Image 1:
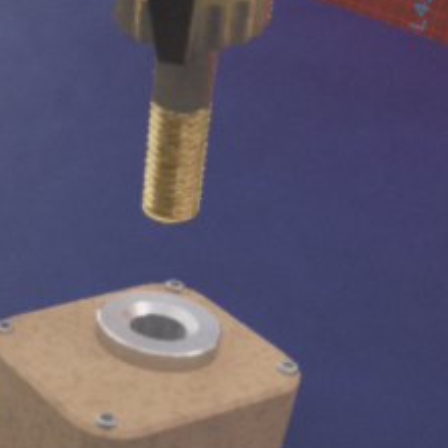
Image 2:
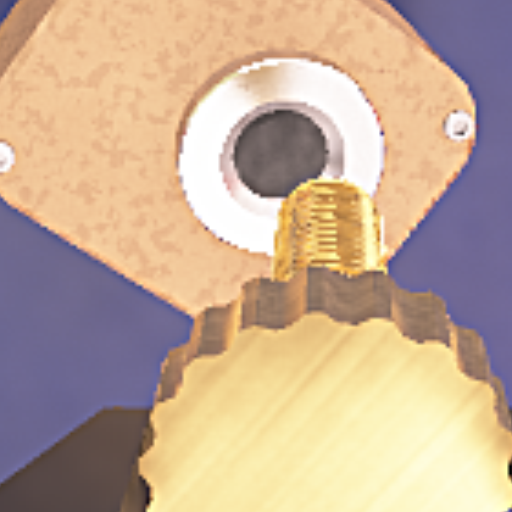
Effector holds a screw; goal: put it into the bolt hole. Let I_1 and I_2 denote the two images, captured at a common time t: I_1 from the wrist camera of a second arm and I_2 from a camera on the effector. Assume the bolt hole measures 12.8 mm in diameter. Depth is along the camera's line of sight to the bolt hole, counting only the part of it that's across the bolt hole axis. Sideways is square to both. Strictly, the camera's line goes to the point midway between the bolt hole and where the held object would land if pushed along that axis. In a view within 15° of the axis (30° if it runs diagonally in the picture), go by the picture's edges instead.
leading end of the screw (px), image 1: (170,208)
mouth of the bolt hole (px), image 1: (160,320)
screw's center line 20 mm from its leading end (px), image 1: (178,127)
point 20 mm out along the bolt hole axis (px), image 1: (176,241)
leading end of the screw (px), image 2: (329,224)
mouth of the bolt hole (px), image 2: (283,160)
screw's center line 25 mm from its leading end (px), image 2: (329,321)
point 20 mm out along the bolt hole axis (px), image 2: (310,221)
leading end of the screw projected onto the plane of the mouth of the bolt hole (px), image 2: (289,141)
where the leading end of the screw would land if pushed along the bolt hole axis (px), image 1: (149,316)
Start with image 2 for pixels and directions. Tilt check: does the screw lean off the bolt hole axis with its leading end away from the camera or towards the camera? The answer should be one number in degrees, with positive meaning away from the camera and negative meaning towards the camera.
7
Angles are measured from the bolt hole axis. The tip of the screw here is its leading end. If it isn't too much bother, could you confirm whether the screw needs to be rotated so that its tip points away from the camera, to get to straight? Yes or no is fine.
No
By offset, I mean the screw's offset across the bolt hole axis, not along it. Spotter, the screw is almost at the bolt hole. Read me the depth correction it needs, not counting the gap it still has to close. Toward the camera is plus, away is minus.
-2.1 mm
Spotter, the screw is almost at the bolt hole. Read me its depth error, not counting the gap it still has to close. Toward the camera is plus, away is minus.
+2.1 mm
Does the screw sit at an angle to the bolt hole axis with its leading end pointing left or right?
right
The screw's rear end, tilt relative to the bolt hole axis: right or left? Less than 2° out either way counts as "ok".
left
